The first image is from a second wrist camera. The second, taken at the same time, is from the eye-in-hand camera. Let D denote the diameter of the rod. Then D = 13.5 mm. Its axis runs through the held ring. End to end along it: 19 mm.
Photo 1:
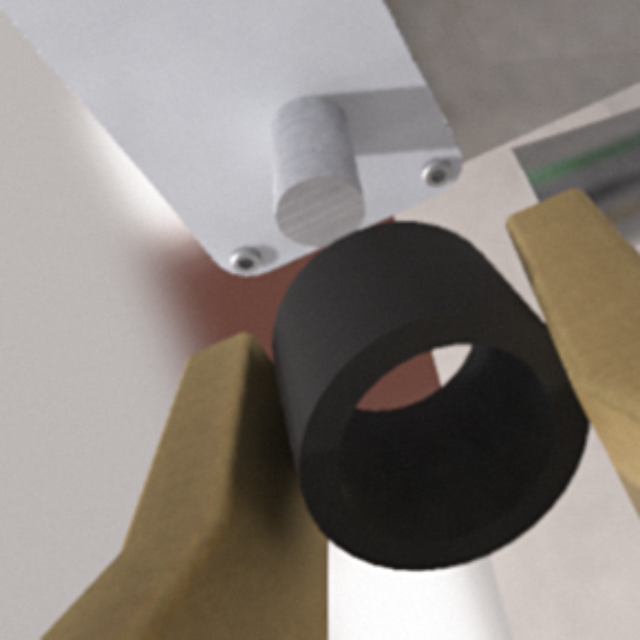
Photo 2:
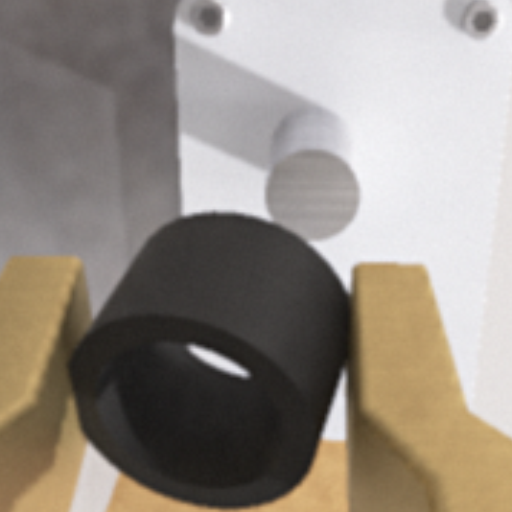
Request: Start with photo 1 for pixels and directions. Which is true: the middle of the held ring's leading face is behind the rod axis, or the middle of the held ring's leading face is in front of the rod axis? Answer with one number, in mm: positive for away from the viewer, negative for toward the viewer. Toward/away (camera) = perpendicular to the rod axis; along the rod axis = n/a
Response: -6

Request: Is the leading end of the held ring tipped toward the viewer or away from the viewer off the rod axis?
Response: Away

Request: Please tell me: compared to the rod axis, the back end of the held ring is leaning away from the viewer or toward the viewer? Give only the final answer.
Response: Toward

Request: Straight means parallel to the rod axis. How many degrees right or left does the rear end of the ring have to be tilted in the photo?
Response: 8° left.

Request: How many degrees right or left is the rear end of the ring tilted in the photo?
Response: 8° right.
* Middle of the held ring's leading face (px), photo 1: (391, 331)
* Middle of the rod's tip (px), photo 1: (320, 213)
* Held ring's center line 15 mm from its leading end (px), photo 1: (436, 419)
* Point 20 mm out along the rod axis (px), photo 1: (333, 315)
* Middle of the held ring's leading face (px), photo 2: (241, 310)
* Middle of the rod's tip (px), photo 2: (312, 196)
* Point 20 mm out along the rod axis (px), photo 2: (312, 251)
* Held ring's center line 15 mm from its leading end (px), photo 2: (200, 396)
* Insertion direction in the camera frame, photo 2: [0.02, -0.49, 0.87]
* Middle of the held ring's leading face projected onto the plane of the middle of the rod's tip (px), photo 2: (255, 219)
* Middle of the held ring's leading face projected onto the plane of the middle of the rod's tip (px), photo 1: (358, 173)
